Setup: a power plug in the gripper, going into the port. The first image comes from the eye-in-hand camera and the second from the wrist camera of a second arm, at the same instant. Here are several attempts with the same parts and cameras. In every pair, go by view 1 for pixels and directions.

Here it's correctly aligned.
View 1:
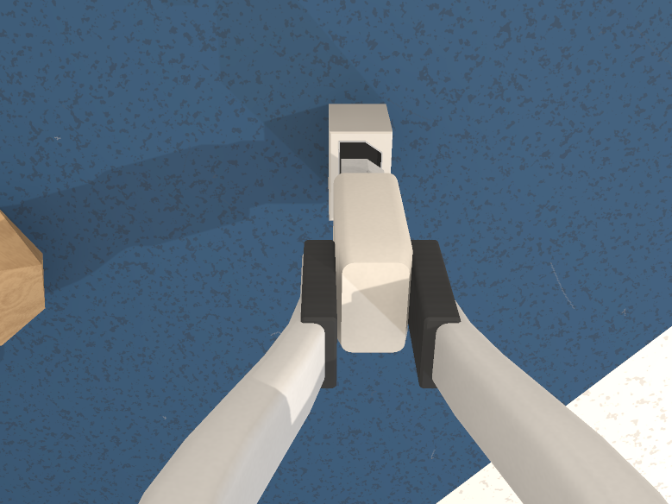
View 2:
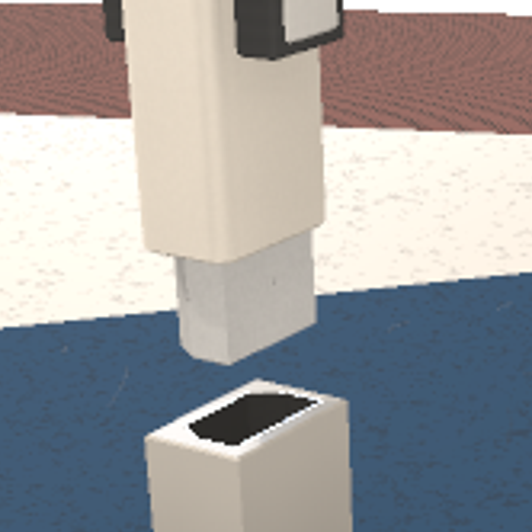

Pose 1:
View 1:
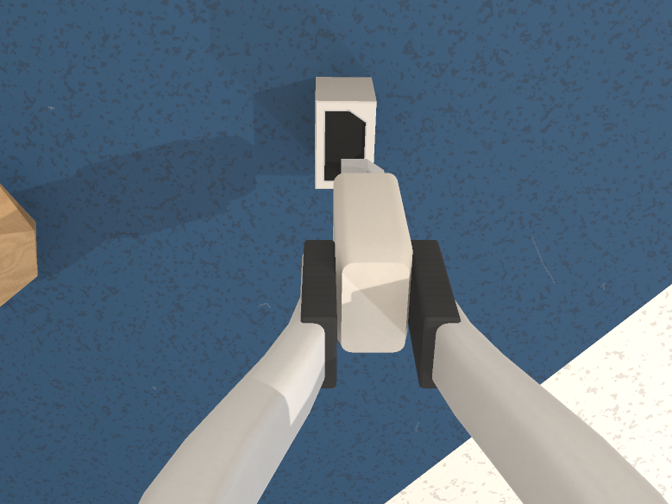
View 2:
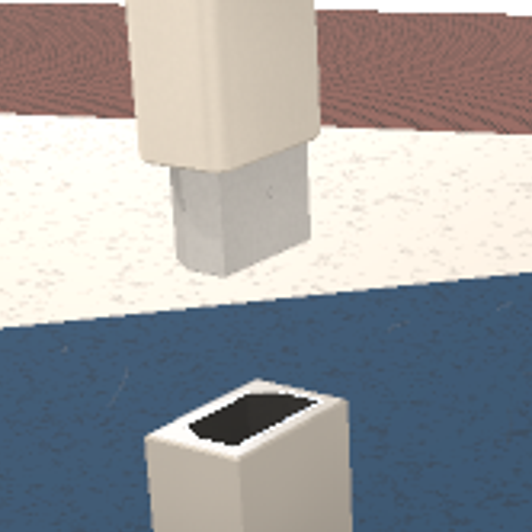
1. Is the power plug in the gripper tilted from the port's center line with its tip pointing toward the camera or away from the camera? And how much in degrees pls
0 deg
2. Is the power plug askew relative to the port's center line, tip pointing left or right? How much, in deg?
0 deg
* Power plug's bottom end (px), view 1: (361, 195)

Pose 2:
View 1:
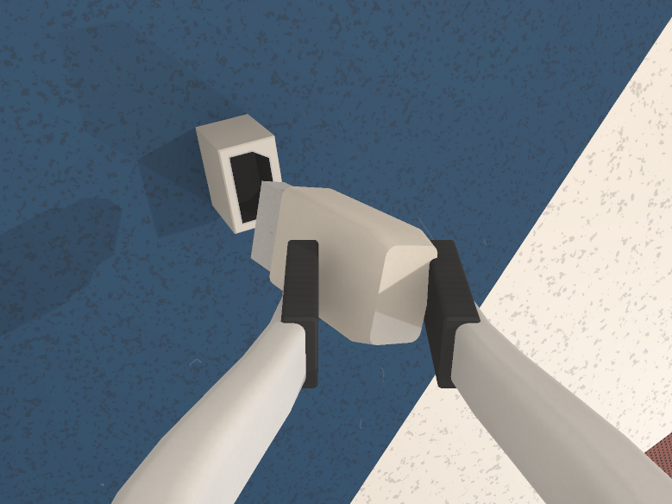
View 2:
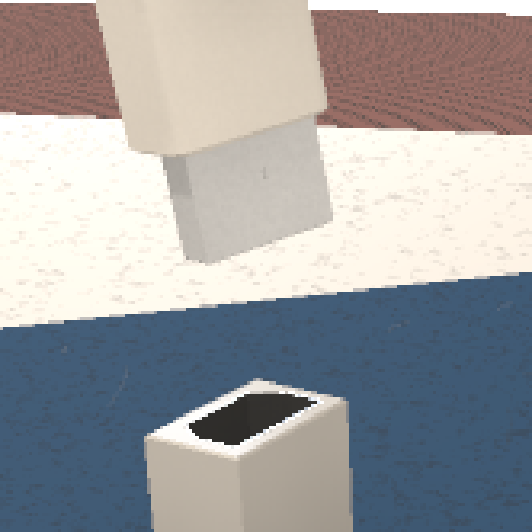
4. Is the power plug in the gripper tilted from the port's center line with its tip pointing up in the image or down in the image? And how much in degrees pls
Down, 4 deg
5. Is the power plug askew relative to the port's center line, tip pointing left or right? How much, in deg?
Left, 8 deg
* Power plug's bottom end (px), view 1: (274, 220)

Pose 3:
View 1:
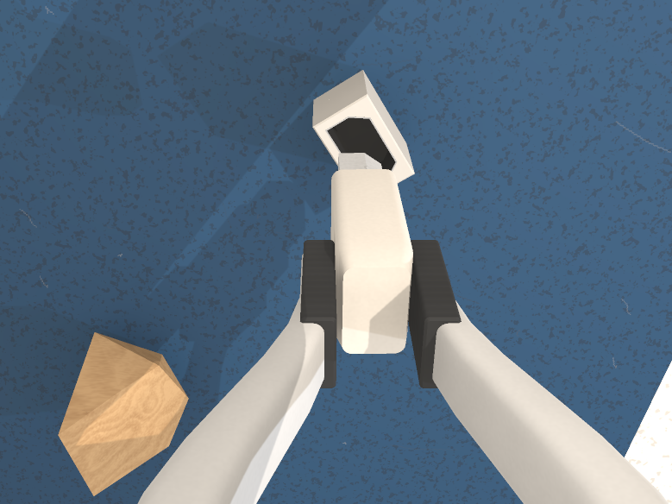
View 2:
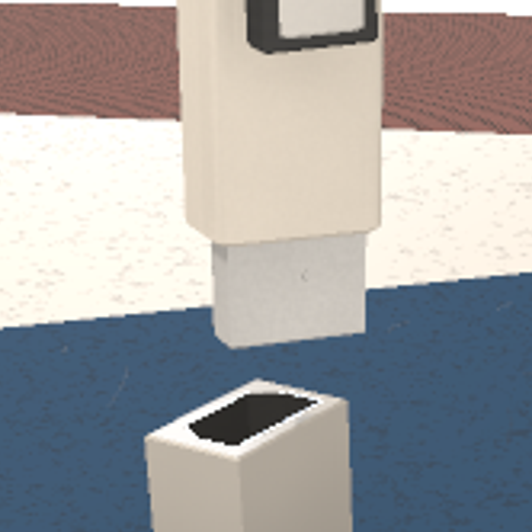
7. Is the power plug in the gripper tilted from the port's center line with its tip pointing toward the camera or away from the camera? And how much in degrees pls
Toward, 3 deg
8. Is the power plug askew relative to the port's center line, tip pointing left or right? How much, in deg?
Left, 1 deg
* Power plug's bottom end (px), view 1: (358, 188)
